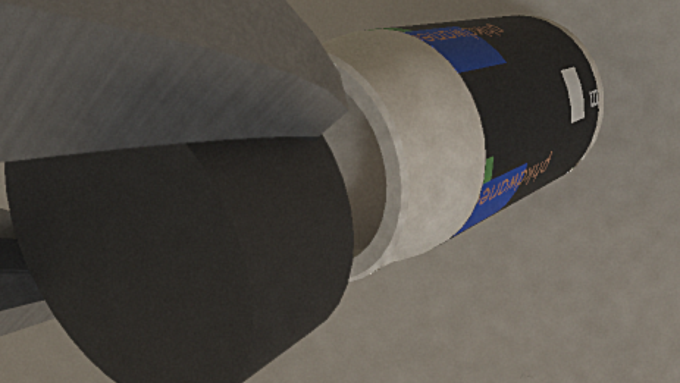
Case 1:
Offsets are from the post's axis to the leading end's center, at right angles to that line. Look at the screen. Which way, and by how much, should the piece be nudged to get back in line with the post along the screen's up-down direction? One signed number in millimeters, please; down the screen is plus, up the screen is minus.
-1.2 mm

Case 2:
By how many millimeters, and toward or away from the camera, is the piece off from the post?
0.9 mm away from the camera.

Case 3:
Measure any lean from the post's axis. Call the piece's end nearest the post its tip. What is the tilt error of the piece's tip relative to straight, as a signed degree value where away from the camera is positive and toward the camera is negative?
+2°

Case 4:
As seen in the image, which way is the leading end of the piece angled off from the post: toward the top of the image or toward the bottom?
top

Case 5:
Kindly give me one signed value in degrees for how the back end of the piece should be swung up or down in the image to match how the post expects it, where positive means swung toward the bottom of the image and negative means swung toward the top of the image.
-4°
